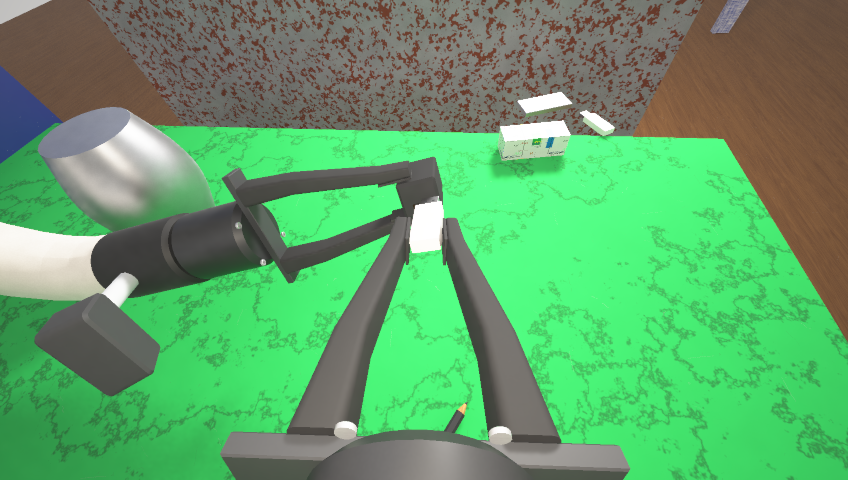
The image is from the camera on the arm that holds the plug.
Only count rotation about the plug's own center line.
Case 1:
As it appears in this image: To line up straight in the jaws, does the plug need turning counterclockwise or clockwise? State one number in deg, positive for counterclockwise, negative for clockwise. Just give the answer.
-13
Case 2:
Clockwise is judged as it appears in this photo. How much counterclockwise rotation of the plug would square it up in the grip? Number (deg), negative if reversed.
-13
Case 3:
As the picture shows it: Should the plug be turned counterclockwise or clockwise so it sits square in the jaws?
clockwise
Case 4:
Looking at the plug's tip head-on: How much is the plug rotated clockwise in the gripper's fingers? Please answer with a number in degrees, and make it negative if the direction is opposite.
+13
